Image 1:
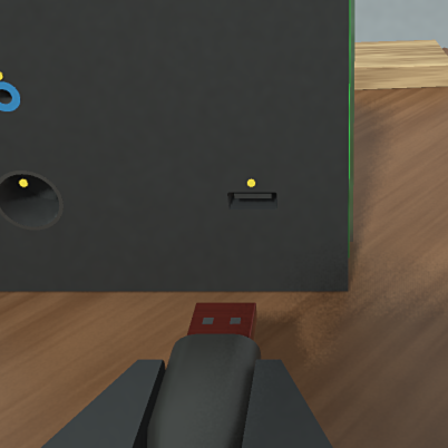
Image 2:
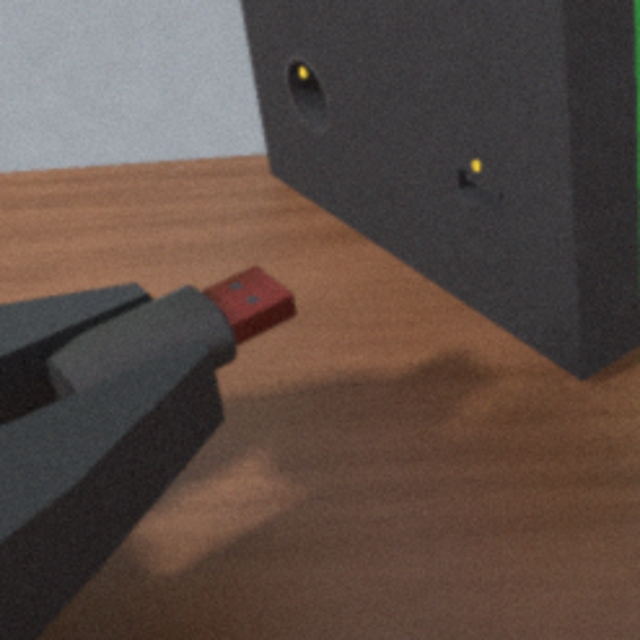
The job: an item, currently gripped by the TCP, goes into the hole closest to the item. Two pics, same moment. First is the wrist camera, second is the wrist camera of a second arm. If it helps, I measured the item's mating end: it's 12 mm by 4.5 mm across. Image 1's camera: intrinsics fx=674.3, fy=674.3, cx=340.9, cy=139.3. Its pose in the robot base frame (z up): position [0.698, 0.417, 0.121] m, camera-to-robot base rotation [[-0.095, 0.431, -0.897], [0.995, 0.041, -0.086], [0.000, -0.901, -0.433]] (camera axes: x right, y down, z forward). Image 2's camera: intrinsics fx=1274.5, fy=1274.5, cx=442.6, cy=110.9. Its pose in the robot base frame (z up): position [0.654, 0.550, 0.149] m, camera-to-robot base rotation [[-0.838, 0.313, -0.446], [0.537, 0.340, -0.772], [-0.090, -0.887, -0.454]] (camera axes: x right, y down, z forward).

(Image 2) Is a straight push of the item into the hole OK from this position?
Yes. It's lined up and straight, so guide it straight in.
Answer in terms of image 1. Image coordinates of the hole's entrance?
(252, 200)
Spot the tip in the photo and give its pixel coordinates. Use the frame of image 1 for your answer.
(226, 310)
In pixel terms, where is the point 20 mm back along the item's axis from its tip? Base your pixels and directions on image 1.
(209, 386)
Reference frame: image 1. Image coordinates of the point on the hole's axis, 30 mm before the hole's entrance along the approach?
(236, 271)
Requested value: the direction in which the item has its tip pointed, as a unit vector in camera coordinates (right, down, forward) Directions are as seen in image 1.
[0.00, -0.43, 0.90]
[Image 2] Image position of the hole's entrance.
(480, 191)
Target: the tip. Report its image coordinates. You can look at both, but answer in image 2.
(276, 289)
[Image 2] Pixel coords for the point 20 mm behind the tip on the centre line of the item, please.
(167, 343)
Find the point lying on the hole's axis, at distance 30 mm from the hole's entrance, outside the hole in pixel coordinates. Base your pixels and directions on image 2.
(344, 258)
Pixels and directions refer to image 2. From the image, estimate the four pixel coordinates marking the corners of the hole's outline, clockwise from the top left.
(457, 166), (502, 191), (504, 216), (459, 191)
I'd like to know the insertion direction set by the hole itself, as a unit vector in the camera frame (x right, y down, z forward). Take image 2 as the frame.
[0.78, -0.34, 0.52]
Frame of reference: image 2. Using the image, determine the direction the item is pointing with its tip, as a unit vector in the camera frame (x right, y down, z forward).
[0.78, -0.35, 0.52]
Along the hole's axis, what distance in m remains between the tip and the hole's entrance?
0.043 m
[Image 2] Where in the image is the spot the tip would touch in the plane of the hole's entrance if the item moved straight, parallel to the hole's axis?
(480, 190)
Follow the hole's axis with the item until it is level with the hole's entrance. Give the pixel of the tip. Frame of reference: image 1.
(252, 199)
